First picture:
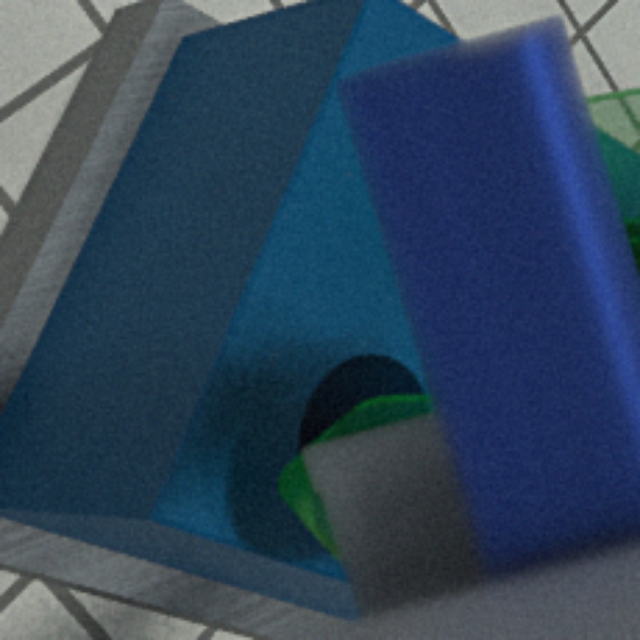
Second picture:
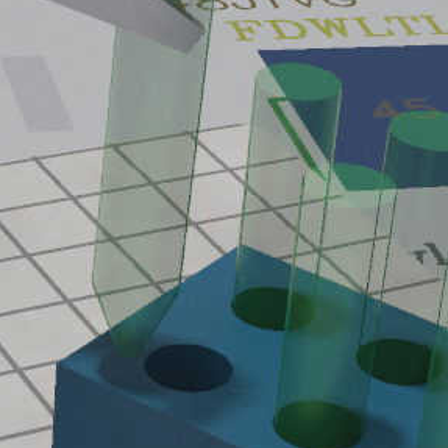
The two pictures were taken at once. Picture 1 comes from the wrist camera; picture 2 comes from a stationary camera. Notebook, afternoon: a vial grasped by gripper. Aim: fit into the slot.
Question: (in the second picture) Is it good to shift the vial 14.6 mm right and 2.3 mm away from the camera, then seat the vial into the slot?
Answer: Yes. It's already straight, so go ahead.
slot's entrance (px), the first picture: [367, 432]
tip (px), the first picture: [295, 482]
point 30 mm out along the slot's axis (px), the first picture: [504, 433]
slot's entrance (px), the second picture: [188, 367]
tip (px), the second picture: [128, 351]
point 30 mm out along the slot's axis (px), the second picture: [198, 260]
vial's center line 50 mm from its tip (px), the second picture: [148, 166]
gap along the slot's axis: 4.5 mm
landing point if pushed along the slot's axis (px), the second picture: [127, 367]
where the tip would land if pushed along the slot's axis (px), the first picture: [276, 481]

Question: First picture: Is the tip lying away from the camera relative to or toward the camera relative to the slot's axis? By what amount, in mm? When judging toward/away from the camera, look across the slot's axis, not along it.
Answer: toward, 13.2 mm

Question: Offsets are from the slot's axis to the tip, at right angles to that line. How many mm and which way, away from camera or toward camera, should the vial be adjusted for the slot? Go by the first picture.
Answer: 13.2 mm away from the camera.

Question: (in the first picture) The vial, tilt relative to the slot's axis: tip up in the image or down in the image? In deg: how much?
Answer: down, 1.0 degrees

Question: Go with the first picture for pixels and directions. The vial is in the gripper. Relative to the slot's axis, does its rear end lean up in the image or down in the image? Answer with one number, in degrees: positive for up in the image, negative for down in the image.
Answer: 1.0
